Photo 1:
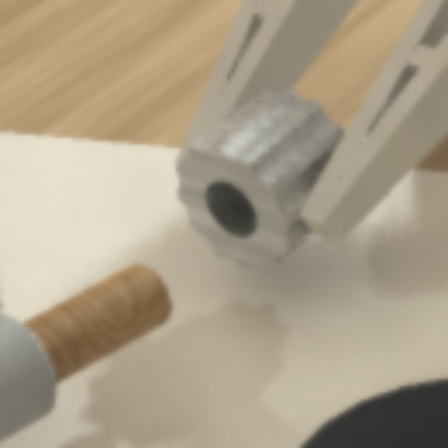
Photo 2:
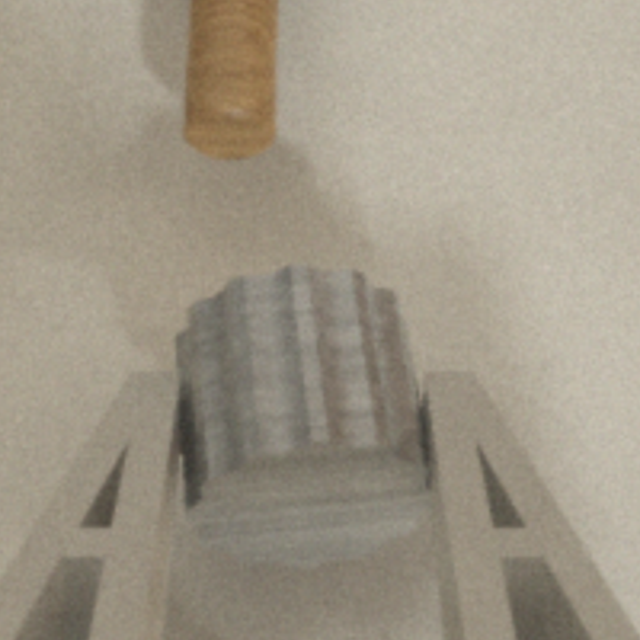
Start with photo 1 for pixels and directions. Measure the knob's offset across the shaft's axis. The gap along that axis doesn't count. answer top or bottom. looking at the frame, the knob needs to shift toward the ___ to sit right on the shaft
bottom
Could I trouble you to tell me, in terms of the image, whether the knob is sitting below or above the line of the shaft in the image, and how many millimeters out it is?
Above, 5 mm
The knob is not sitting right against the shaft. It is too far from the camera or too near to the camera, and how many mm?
Too far from the camera, by 4 mm.
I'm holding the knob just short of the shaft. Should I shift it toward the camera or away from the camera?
I should shift it toward the camera.
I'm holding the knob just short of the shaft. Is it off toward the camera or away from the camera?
It's off away from the camera.
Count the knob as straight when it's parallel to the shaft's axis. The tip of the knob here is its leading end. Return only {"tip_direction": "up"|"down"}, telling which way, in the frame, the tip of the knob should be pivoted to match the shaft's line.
{"tip_direction": "up"}
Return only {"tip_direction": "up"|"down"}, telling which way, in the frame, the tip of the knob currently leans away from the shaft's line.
{"tip_direction": "down"}
